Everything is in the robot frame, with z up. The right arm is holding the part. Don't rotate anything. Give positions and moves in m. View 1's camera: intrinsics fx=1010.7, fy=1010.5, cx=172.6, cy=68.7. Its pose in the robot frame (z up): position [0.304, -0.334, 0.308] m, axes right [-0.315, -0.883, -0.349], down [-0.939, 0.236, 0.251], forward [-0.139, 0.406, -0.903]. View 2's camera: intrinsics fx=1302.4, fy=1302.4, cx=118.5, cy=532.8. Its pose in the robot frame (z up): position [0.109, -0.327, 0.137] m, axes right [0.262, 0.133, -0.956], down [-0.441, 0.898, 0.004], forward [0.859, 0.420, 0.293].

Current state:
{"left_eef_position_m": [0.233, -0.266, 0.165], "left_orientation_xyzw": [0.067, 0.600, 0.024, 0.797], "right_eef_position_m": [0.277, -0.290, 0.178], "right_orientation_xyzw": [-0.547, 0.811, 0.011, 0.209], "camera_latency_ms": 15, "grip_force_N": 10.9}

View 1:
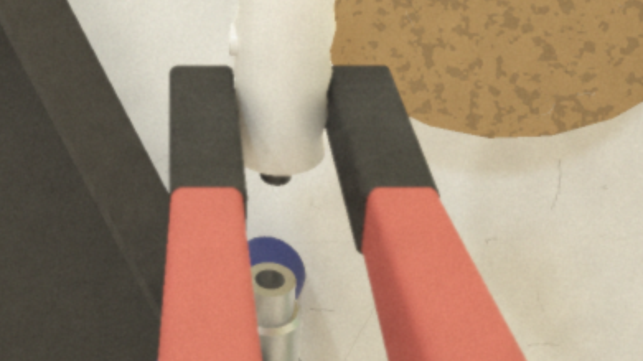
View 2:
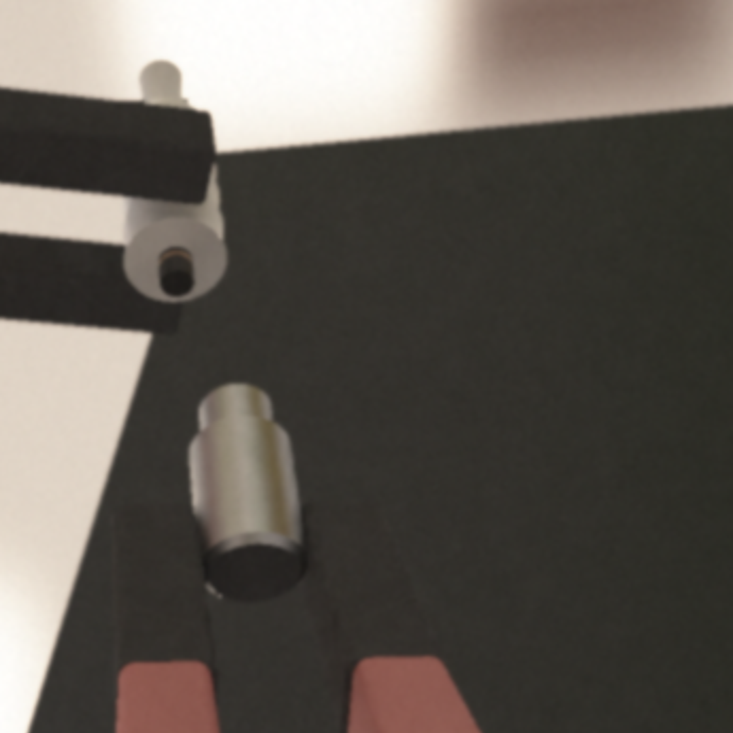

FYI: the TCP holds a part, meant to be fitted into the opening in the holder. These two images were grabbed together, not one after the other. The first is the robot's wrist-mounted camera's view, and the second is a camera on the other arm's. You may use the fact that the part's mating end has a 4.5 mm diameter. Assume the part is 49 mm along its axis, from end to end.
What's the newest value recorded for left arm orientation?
[0.067, 0.600, 0.024, 0.797]
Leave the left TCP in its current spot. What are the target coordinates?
[0.233, -0.266, 0.165]
